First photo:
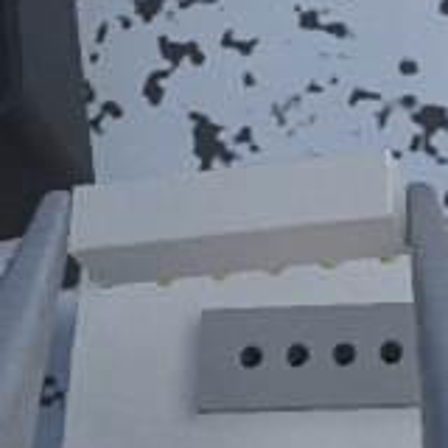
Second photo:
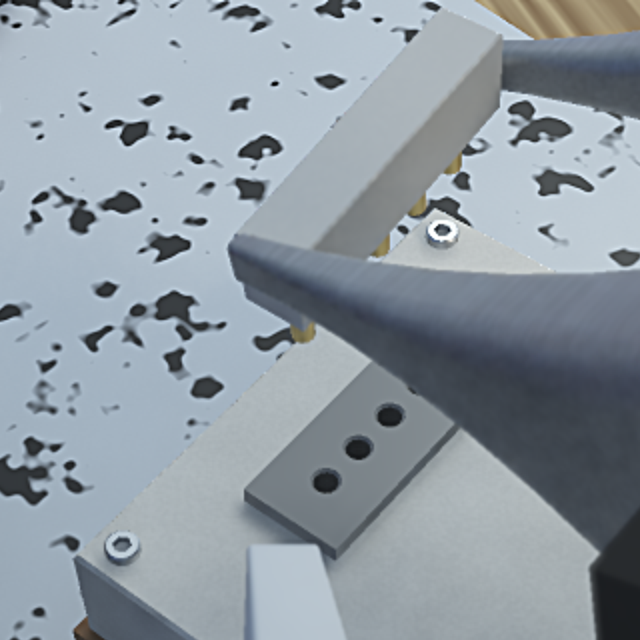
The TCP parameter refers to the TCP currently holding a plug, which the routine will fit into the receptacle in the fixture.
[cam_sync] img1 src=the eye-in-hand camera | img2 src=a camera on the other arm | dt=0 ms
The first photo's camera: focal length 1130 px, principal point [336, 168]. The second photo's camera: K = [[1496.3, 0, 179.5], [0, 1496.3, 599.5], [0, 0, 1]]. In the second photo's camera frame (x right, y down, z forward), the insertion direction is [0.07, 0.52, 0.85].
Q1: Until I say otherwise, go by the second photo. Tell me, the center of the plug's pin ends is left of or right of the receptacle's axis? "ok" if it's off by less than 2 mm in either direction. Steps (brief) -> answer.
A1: Lower end at [378, 247], receptacle at [389, 415]
Gap along the axis ≈ 41.0 mm
Pushed straight in, it lands at [367, 439]
Its miss has a component of 20.7 px left
Scale that way ≈ 6.51 px/mm
Offset = 20.7 / 6.51 = 3.2 mm
=> Left

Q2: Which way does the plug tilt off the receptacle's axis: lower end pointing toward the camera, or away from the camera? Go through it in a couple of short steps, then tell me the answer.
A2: Lower end at [378, 247]
20 mm back along its center line: [371, 142]
If it were straight, that would be at [385, 127]
The difference has a component of 13.9 px toward the camera
At about 5.82 px/mm, that's 13.9 / 5.82 = 2.4 mm
Its top leans asin(2.4 / 20) = 7° that way, so its lower end points away from the camera
=> Away

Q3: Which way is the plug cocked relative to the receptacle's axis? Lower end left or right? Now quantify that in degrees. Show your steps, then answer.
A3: Lower end at [378, 247]
20 mm back along its center line: [371, 142]
If it were straight, that would be at [385, 127]
The difference has a component of 12.8 px left
At about 8.45 px/mm, that's 12.8 / 8.45 = 1.5 mm
Its top leans asin(1.5 / 20) = 4° that way, so its lower end points right
=> 4° right

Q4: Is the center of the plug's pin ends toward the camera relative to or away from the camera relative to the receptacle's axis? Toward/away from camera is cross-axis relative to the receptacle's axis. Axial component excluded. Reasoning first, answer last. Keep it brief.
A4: The second photo: lower end at [378, 247], receptacle at [389, 415]
The first photo: lower end at [274, 264], receptacle at [342, 353]
Let g be the gap along the axis, d the offset away from the second photo's camera, and s the offset to the right in the second photo
s ≈ -3.2 mm
In the second photo it looks 21.6 mm out along the axis: 0.62 g + 0.78 d + 0.01 s = 21.6
In the first photo it looks -5.8 mm across the axis (right is positive): 0.94 d + 0.33 s = -5.8
Solving: g = 41.2 mm, d = -5.0 mm
=> Toward

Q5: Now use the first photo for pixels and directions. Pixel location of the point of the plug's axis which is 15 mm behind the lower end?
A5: [241, 221]

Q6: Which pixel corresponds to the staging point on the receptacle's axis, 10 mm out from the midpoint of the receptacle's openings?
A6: [337, 334]

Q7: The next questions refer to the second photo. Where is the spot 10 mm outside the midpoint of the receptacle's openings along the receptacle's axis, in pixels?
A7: [392, 373]

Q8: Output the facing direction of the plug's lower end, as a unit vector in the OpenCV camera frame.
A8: [0.16, 0.42, 0.89]

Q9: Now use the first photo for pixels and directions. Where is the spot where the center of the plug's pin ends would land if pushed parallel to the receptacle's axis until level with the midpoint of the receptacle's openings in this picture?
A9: [308, 355]
